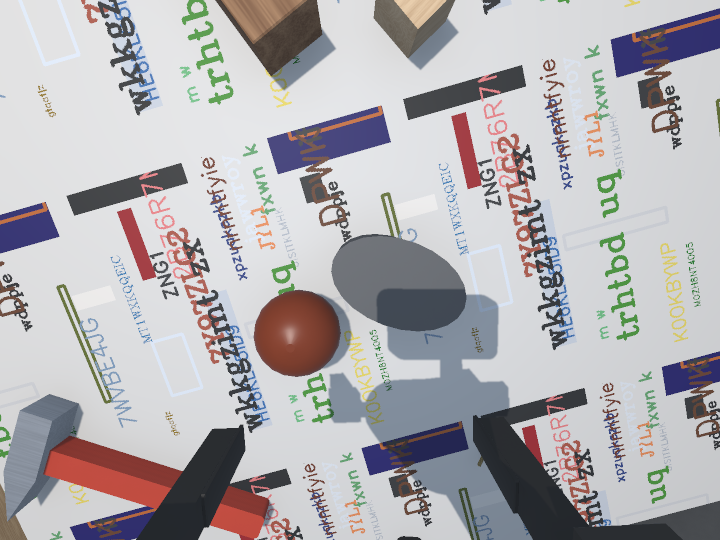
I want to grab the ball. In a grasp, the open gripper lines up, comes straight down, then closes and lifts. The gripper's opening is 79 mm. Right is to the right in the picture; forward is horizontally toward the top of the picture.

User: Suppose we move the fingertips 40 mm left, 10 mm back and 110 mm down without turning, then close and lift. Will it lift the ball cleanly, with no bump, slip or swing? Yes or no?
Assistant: Yes
